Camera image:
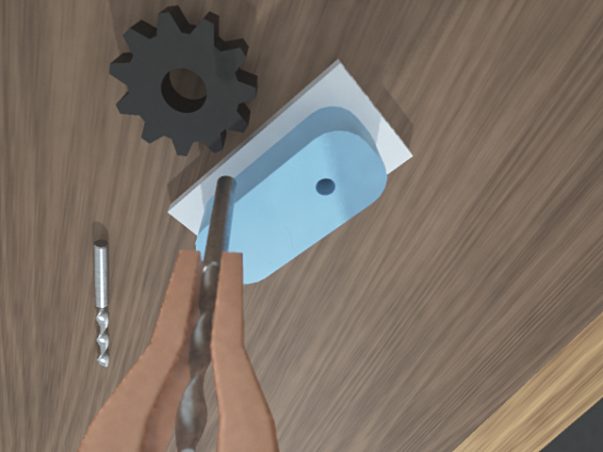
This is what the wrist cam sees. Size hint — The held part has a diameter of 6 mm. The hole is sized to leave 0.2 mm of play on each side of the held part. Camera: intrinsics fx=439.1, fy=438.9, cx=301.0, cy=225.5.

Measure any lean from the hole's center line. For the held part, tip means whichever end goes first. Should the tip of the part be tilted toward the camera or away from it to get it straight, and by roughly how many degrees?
Away from the camera, 11°
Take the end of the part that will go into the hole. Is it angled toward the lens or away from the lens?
Toward the lens
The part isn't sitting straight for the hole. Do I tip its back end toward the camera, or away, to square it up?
Toward
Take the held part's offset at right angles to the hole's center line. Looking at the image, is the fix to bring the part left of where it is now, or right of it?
The fix is to bring it right.
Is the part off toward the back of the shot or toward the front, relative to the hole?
Toward the front
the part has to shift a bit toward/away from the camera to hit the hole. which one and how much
away, 3.1 mm
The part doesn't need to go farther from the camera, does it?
Yes, it does.
